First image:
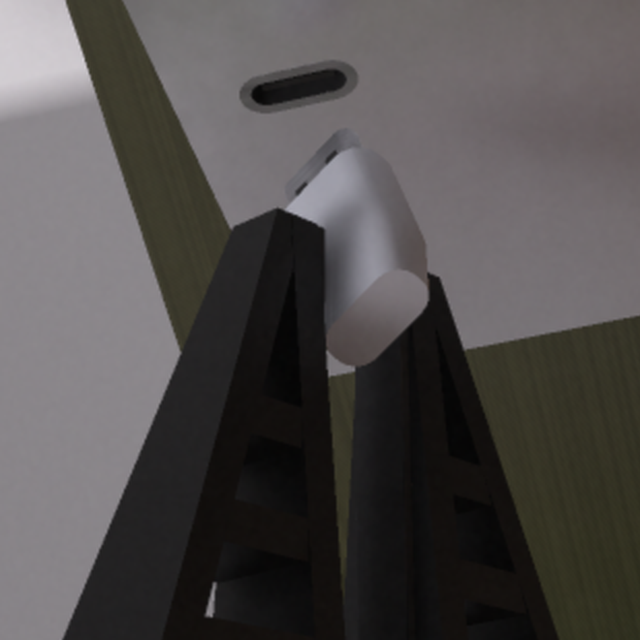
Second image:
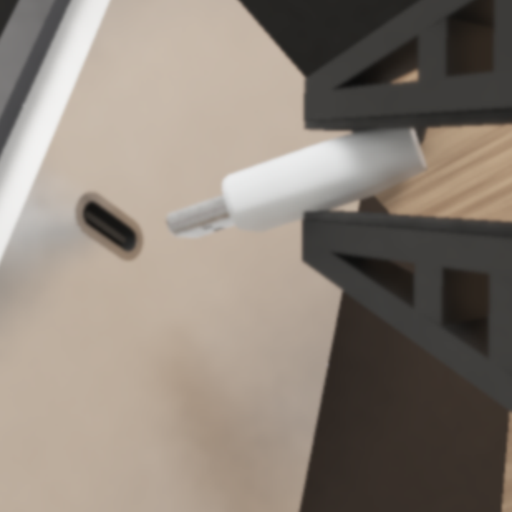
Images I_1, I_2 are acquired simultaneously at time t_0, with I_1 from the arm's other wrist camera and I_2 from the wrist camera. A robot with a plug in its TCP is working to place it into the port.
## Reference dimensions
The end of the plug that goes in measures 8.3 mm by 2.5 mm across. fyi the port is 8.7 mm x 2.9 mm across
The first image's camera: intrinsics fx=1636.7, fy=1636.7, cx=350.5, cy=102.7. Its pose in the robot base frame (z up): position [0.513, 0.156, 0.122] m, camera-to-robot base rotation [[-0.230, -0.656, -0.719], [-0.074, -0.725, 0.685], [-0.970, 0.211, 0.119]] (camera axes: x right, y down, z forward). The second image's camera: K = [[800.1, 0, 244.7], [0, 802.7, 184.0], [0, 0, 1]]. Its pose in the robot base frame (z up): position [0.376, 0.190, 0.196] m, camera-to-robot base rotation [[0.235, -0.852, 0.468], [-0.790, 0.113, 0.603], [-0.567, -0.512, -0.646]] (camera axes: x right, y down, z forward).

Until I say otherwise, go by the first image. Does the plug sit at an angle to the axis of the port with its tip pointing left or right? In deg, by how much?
7° left
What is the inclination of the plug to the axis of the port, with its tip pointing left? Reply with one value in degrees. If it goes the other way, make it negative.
7
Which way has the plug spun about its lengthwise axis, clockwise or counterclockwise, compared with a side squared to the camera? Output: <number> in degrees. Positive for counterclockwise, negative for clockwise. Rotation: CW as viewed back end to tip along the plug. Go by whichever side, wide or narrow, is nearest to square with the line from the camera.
29
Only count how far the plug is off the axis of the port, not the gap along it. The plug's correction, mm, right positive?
-1.4 mm
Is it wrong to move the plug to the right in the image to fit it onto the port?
Yes
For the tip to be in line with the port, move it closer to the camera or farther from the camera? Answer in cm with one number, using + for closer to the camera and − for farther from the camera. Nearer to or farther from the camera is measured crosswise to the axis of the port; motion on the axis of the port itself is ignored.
-0.02
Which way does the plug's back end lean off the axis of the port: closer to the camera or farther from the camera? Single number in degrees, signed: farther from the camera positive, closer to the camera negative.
-23
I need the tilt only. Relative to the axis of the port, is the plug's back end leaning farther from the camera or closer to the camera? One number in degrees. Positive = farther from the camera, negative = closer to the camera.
-23
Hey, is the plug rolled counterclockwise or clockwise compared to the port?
counterclockwise
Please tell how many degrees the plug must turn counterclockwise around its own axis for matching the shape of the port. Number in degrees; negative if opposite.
-31
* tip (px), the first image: (321, 165)
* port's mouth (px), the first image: (298, 87)
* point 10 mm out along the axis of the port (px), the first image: (304, 171)
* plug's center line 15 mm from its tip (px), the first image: (351, 246)
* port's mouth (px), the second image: (110, 226)
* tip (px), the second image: (181, 226)
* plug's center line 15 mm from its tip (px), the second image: (313, 181)
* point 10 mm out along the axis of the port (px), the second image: (176, 219)
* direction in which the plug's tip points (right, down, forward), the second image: [-0.91, 0.32, 0.26]
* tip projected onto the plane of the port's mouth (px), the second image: (118, 233)
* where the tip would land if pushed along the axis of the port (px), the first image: (314, 84)
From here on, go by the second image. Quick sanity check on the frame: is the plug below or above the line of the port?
Below
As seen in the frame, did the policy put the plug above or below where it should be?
Below
